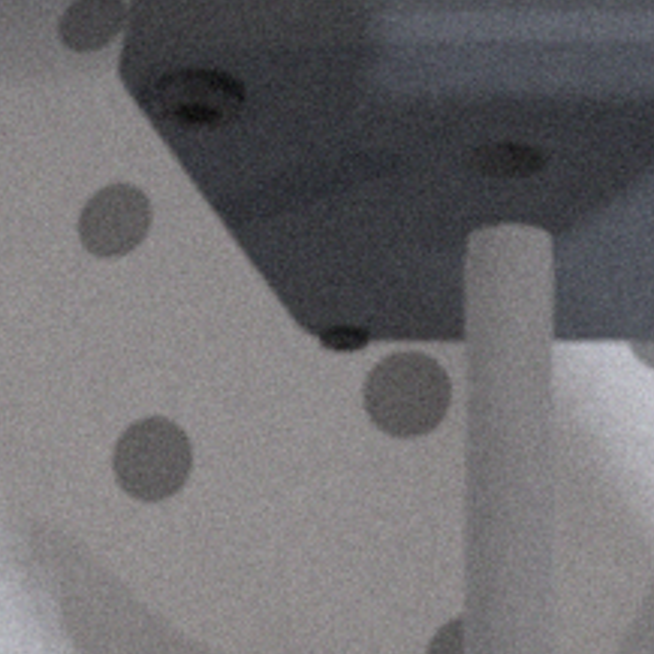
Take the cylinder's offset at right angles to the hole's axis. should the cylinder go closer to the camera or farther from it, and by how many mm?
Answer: farther from the camera, 6 mm
